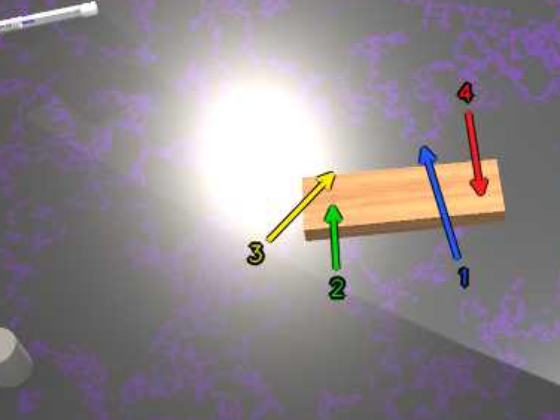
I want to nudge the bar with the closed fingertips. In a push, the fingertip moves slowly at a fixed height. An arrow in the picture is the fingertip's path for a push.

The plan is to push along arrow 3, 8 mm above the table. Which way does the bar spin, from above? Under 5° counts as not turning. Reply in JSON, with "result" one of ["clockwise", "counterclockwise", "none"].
{"result": "clockwise"}
